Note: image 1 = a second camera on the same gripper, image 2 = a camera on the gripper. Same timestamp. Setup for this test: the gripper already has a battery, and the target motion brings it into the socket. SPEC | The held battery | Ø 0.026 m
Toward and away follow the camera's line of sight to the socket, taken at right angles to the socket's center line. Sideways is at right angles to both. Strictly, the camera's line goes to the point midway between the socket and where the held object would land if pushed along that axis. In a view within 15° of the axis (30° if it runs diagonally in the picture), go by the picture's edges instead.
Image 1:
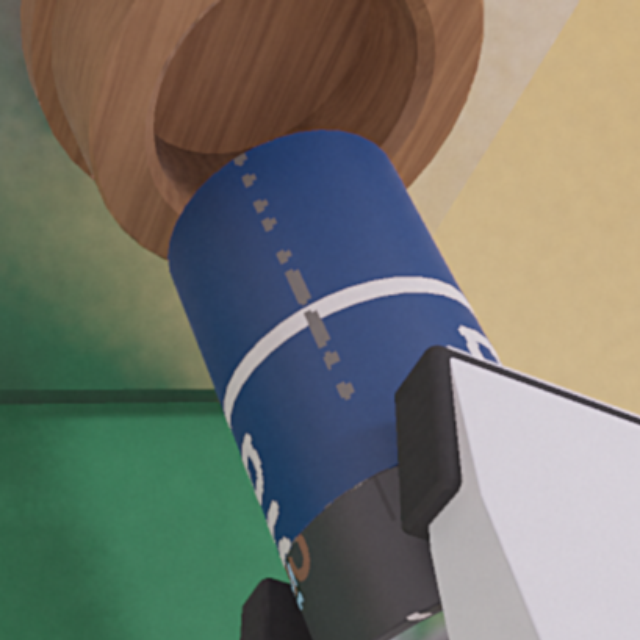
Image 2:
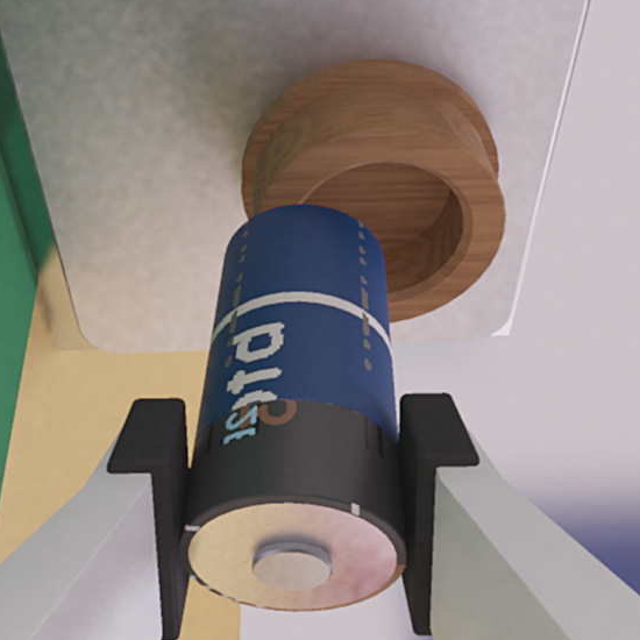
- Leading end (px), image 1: x=282, y=229
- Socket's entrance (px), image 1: x=292, y=110
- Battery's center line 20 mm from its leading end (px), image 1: x=349, y=374
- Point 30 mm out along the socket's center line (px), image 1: x=425, y=327
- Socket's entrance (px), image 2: x=379, y=238
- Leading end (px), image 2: x=304, y=266
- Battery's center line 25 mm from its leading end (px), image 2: x=299, y=387
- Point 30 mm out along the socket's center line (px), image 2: x=407, y=383
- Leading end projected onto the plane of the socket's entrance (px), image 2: x=303, y=258
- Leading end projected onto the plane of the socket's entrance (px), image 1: x=275, y=216
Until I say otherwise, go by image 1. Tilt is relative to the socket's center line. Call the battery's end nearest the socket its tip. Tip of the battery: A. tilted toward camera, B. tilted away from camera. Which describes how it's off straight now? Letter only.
A
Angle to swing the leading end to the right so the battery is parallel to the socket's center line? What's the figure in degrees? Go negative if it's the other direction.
-3
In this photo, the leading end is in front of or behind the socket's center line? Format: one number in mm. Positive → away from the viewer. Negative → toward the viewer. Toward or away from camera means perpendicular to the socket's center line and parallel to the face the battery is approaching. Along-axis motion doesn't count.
+11
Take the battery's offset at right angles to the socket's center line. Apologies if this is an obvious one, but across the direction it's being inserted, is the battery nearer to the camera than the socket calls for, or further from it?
further
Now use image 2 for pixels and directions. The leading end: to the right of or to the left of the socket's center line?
Left
